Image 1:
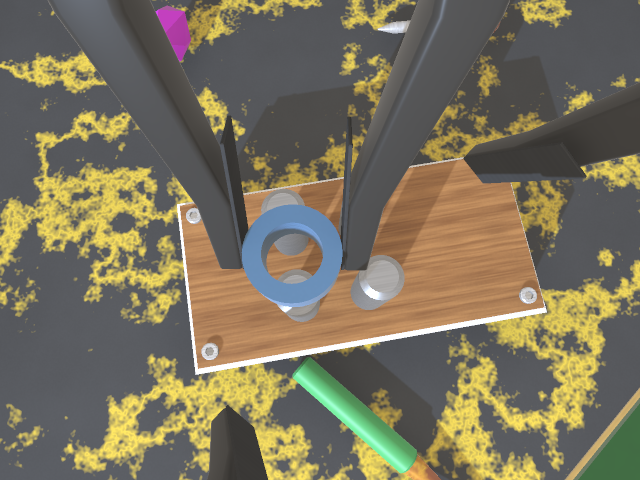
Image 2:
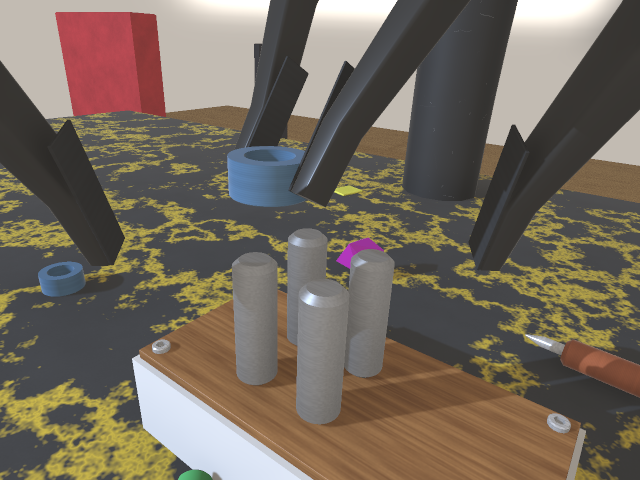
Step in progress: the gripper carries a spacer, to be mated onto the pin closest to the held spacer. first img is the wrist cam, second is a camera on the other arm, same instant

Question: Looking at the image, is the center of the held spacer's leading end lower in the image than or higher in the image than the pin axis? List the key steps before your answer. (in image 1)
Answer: Lower end at (294, 261), pin at (296, 291)
Gap along the axis ≈ 19.4 mm
Pushed straight on, it lands at (298, 272)
Its miss has a component of 18.6 px up in the image
Scale that way ≈ 3.41 px/mm
Offset = 18.6 / 3.41 = 5.5 mm
Answer: higher
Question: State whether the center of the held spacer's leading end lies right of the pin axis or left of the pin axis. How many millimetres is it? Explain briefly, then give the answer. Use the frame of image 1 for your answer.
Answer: Lower end at (294, 261), pin at (296, 291)
Gap along the axis ≈ 19.4 mm
Pushed straight on, it lands at (298, 272)
Its miss has a component of 1.9 px right
Scale that way ≈ 3.42 px/mm
Offset = 1.9 / 3.42 = 0.6 mm
Answer: right, 0.6 mm
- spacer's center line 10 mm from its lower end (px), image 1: (292, 253)
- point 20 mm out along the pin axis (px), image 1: (292, 282)
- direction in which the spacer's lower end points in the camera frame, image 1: [0.00, 0.22, 0.98]
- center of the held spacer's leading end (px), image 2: (270, 193)
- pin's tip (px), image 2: (254, 259)
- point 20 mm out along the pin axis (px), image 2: (253, 194)
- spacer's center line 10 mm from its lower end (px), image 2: (270, 159)
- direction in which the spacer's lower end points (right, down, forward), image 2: [-0.04, 0.91, 0.41]
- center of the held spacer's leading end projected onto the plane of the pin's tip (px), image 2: (270, 254)
